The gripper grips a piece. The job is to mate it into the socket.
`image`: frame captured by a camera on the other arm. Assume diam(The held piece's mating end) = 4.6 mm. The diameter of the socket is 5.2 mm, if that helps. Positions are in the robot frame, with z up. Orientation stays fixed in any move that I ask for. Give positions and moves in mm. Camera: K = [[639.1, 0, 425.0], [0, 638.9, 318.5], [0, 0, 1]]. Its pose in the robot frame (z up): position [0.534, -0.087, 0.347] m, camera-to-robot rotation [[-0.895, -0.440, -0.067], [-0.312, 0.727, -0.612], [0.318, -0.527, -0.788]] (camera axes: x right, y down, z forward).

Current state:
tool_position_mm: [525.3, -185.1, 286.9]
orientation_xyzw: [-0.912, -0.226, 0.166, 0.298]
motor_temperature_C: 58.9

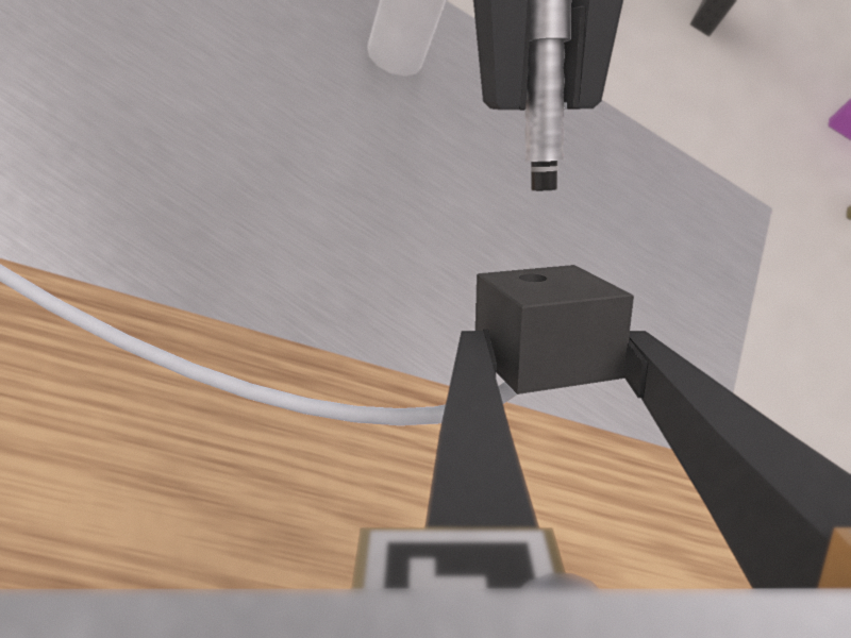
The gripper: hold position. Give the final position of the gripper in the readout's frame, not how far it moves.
[525.3, -185.1, 286.9]
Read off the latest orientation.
[-0.912, -0.226, 0.166, 0.298]
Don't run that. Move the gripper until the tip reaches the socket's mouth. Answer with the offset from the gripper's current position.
[-6.5, 6.2, -14.1]
